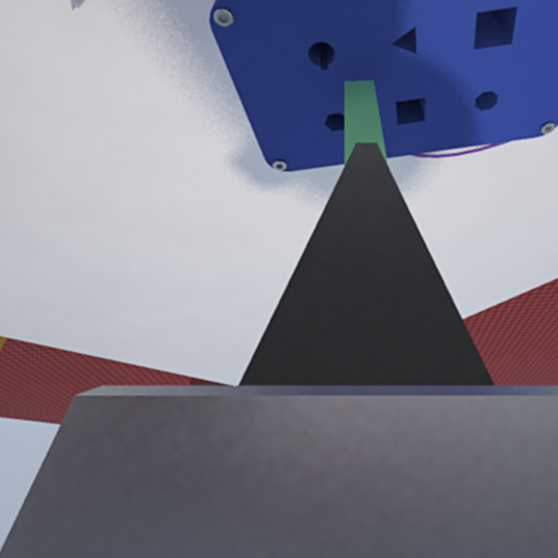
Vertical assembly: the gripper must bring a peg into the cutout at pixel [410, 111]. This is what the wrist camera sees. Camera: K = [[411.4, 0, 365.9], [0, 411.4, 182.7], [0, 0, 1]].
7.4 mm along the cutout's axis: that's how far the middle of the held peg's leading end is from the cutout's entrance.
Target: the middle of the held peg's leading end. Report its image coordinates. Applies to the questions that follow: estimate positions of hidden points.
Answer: [359, 94]
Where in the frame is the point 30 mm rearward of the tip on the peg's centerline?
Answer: [362, 133]
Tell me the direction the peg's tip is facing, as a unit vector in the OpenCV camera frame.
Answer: [-0.04, -0.56, 0.83]
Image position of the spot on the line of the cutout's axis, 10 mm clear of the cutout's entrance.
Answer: [415, 128]
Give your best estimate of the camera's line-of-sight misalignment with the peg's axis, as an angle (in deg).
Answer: 22°
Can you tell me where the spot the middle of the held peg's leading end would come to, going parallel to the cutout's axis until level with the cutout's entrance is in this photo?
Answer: [357, 82]
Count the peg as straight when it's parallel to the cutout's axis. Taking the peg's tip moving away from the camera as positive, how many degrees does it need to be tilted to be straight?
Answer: -13°
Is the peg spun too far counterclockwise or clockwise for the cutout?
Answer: Clockwise
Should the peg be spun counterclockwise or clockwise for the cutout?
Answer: Counterclockwise
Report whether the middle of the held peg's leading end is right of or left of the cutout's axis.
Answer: Left
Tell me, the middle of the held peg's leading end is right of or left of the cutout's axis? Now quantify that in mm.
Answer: Left, 17 mm
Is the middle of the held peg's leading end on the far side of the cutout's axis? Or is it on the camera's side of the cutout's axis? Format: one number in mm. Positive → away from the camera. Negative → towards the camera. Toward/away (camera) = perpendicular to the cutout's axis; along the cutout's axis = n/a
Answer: -18
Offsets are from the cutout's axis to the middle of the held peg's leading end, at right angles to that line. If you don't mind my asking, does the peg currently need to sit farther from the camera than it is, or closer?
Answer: farther
